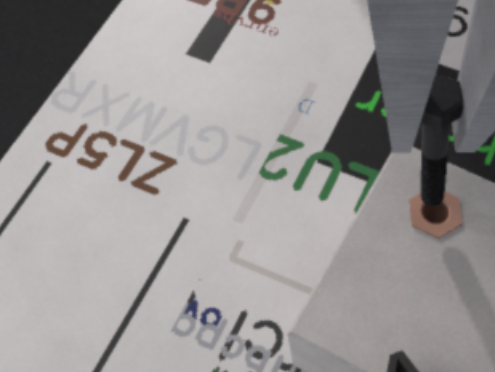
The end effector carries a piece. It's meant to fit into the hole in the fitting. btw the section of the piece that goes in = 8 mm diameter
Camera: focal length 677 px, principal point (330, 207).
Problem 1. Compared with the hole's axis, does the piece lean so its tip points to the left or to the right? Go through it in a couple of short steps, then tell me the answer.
Tip at (432, 196)
50 mm back along its center line: (437, 106)
If it were straight, that would be at (458, 109)
The difference has a component of 21.6 px to the left
At about 3.81 px/mm, that's 21.6 / 3.81 = 5.7 mm
Its back end leans asin(5.7 / 50) = 7° that way, so its tip points to the right
Final answer: Right
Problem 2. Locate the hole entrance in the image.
(435, 211)
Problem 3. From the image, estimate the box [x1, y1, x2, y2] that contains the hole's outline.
[422, 199, 449, 223]
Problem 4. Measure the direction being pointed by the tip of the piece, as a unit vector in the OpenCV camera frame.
[0.11, 0.46, 0.88]
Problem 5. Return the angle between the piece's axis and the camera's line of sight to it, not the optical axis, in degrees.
29
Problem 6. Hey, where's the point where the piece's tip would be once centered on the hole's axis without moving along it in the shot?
(440, 198)
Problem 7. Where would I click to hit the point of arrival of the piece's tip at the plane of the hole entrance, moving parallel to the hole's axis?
(428, 209)
